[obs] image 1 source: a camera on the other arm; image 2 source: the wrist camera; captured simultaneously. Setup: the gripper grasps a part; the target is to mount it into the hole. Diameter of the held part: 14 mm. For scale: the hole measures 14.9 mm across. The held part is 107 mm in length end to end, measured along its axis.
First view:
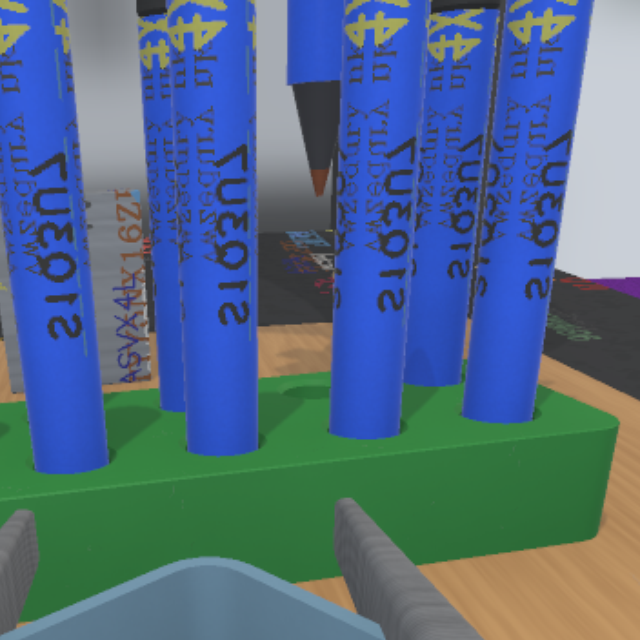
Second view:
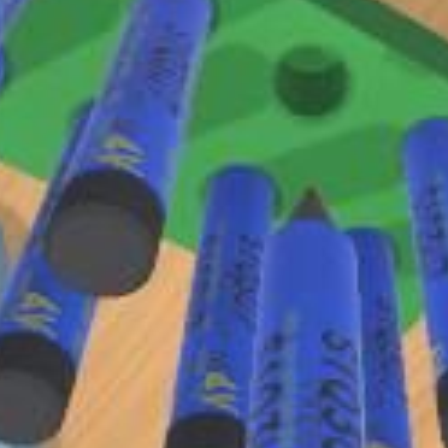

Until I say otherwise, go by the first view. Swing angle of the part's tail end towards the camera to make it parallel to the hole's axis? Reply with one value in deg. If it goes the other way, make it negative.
0
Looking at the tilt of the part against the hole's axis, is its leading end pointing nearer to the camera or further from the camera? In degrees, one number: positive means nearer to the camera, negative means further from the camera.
0
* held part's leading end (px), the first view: (319, 196)
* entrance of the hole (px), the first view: (313, 388)
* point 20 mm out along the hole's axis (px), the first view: (316, 300)
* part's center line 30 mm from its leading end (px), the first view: (322, 29)
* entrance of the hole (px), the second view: (311, 85)
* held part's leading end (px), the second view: (310, 190)
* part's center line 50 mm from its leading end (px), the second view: (307, 387)
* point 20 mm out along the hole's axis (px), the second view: (310, 131)
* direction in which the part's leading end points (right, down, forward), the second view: [0.00, -0.59, 0.81]
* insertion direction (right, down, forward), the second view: [0.00, -0.59, 0.81]
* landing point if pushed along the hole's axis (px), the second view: (311, 85)
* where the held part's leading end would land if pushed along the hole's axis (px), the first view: (314, 388)
